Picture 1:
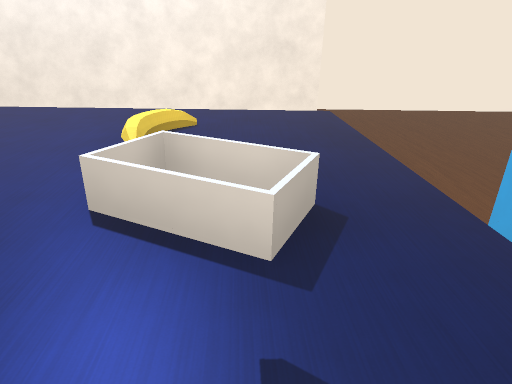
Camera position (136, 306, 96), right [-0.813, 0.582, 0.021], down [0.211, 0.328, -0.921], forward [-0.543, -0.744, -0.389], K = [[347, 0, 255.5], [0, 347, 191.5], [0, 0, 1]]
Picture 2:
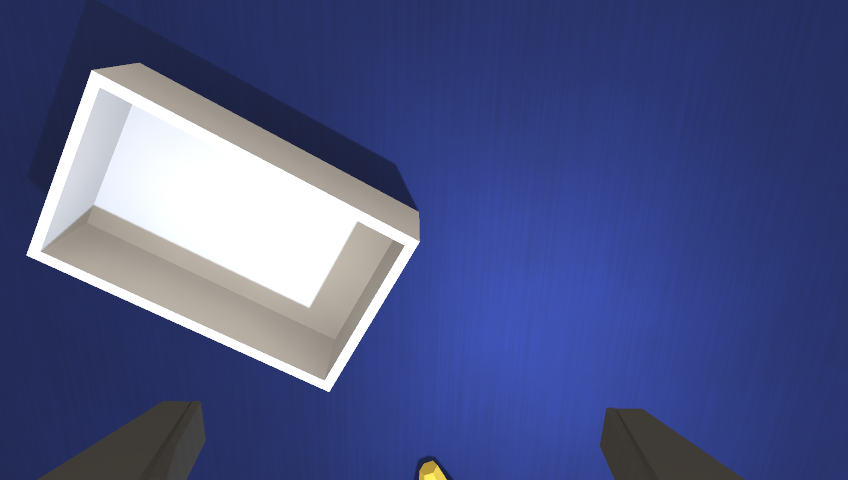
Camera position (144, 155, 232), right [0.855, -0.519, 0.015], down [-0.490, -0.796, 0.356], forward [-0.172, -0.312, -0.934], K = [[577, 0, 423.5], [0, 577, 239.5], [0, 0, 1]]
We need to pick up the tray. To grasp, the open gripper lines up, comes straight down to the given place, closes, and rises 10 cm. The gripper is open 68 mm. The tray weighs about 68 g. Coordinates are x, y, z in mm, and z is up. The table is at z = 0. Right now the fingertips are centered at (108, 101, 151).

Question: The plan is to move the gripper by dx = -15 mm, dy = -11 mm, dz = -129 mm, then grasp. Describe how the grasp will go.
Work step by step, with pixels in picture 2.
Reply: Open fingertips: (303, 241) and (477, 245)
Their height above the table: 21 mm
Way in: clear.
The fingers overlap it by 13 mm from their tips.
Width at the pads: 8 mm
Once gripped, the pads press on it head-on.
Weight: about 68 g
Center of mass: (240, 227), 67 mm horizontally from the middle of where it's gripped
The pads can hold that.
Answer: It's held firmly, and lifts cleanly.
